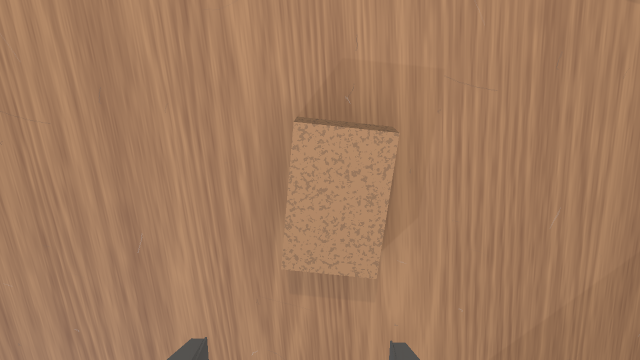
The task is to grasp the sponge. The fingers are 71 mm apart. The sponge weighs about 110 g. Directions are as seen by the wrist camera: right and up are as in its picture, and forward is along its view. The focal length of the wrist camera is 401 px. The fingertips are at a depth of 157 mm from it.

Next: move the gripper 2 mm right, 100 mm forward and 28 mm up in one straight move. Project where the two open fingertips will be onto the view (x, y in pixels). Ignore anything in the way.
(254, 243) and (365, 244)

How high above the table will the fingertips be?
14 mm

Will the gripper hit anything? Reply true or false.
true
